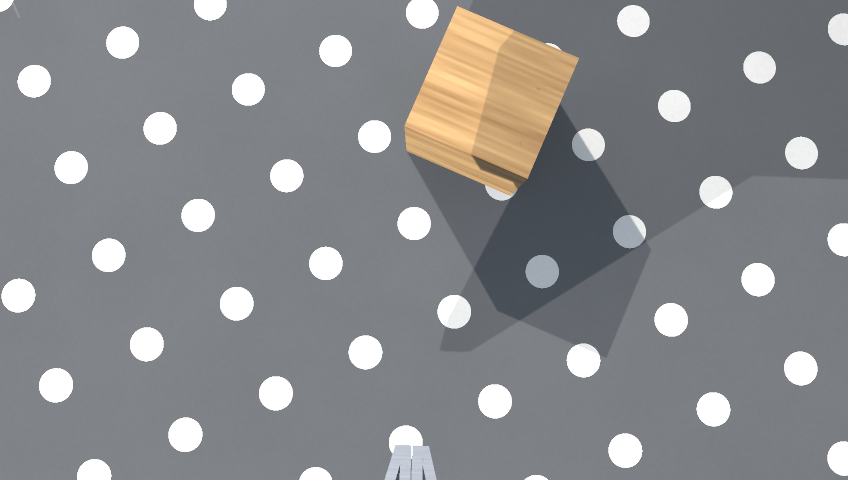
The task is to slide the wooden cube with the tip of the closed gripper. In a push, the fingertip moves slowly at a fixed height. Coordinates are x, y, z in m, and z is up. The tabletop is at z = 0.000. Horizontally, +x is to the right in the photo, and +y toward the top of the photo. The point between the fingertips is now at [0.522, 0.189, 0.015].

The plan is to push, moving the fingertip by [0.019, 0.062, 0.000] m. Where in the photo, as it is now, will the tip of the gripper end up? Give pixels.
[501, 148]

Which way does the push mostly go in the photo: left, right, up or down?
up

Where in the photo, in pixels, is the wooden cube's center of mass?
[485, 108]

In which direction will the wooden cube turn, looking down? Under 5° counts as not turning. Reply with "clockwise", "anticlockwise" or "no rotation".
anticlockwise
